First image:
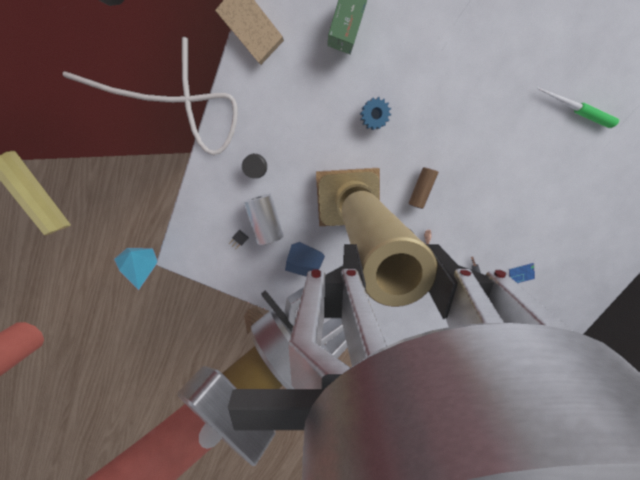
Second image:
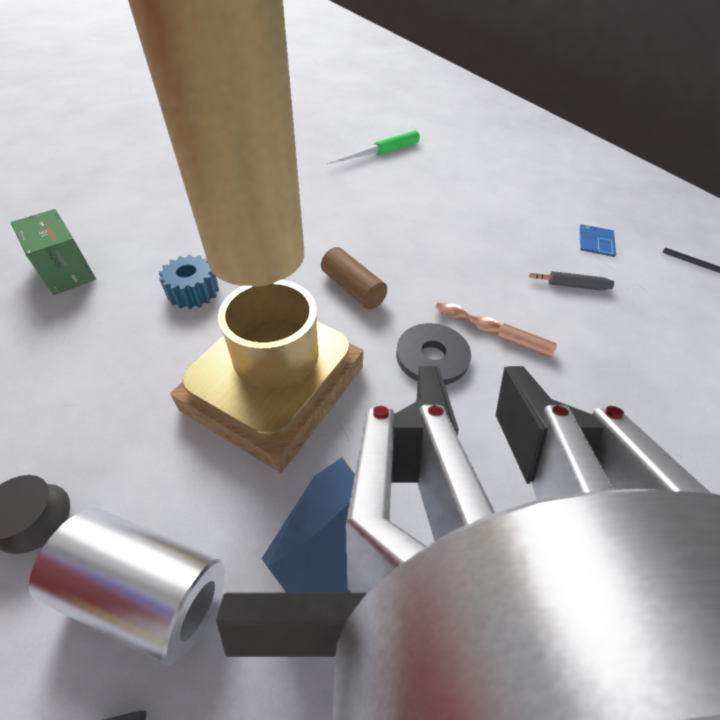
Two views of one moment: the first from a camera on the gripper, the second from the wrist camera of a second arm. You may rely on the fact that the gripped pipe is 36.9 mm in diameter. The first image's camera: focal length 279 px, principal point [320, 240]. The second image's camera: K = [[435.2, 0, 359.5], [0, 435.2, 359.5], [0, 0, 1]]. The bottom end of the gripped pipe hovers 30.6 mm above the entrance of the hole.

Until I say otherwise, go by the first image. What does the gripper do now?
It's lined up and straight, so slide it straight in.
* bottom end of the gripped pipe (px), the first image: [361, 210]
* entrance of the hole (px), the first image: [357, 204]
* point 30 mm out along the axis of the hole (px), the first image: [361, 210]
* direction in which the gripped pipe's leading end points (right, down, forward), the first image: [0.01, -0.32, 0.95]
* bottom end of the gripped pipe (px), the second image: [256, 254]
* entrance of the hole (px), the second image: [267, 311]
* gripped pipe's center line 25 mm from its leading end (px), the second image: [245, 195]
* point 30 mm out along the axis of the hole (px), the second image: [257, 255]
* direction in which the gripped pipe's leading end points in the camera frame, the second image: [-0.03, 0.62, 0.78]
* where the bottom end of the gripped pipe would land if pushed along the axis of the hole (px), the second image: [267, 311]
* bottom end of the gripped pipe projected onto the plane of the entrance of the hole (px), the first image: [357, 204]
